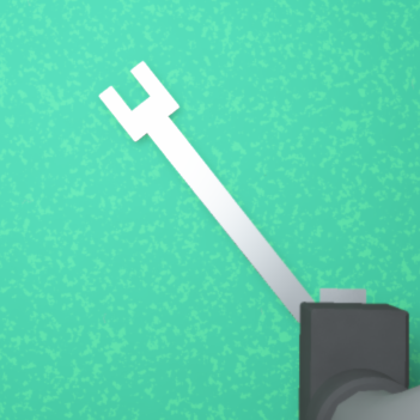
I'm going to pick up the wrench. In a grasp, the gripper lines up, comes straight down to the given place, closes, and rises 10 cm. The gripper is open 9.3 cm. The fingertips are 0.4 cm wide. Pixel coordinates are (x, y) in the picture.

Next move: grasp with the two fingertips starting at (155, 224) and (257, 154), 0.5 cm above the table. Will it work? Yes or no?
Yes
